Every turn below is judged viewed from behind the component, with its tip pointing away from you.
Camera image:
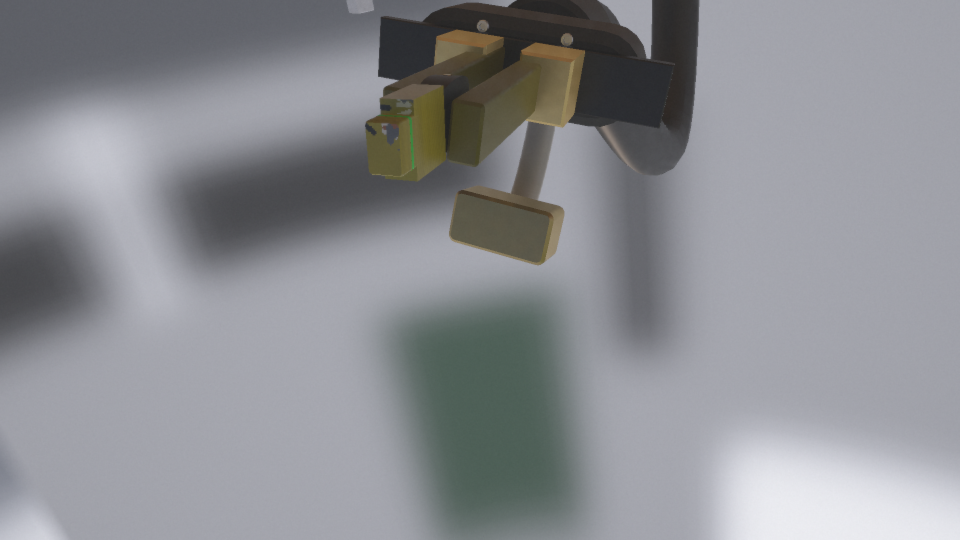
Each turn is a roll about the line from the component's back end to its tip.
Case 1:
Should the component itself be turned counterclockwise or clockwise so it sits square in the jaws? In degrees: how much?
counterclockwise, 8°
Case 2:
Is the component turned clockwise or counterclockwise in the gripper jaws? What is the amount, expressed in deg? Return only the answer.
clockwise, 8°
